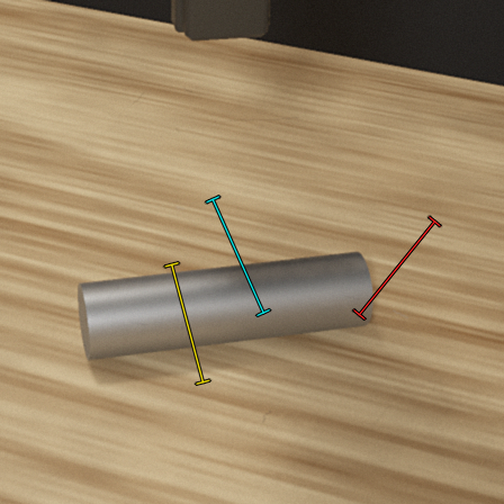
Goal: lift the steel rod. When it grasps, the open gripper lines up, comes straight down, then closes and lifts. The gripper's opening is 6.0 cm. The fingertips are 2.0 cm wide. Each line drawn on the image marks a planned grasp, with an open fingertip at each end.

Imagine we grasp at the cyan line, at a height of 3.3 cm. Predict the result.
The fingers miss it, and close on air.
